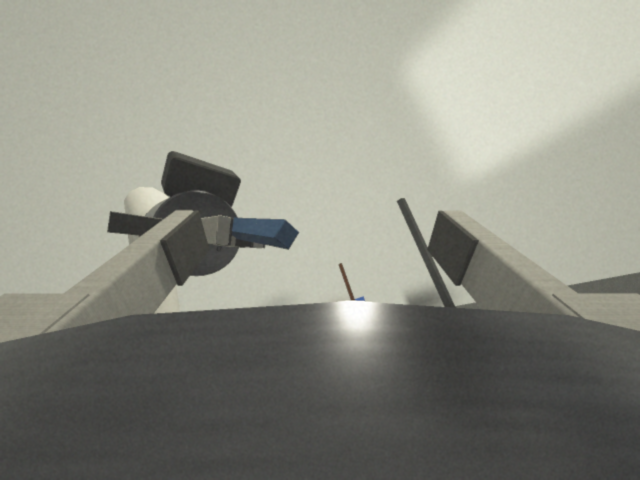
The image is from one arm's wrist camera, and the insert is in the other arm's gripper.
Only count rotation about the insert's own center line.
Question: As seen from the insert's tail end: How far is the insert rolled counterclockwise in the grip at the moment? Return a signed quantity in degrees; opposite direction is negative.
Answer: 28
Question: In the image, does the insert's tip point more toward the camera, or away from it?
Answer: toward
